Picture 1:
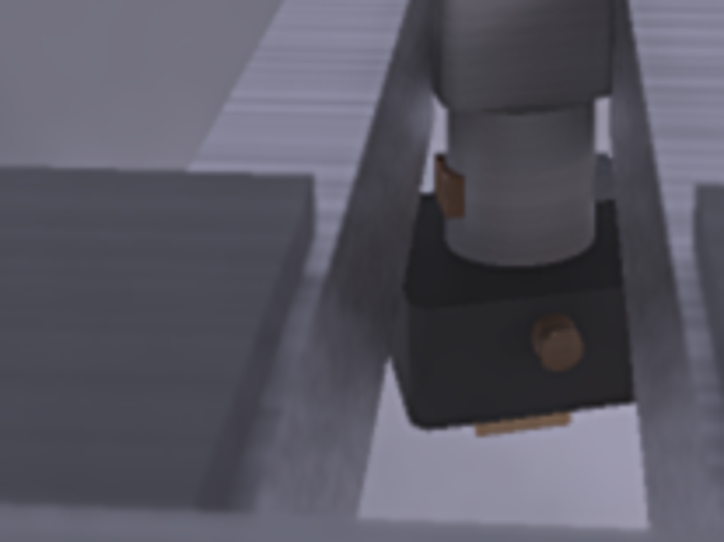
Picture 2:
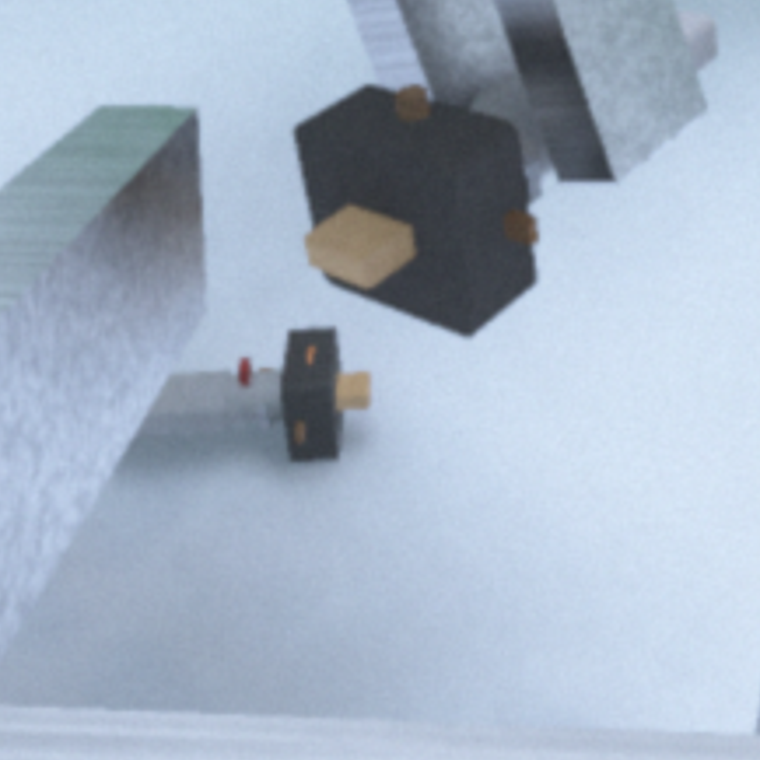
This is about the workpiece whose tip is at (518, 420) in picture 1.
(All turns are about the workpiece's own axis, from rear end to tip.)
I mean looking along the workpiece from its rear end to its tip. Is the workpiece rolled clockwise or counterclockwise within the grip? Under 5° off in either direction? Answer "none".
counterclockwise
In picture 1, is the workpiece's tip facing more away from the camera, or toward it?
away
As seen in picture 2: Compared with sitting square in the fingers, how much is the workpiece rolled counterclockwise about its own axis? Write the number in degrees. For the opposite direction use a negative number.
-16
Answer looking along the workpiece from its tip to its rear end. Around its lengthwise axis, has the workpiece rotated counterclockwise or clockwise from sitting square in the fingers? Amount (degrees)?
clockwise, 16°
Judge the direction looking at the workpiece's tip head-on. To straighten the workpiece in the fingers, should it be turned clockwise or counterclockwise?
counterclockwise
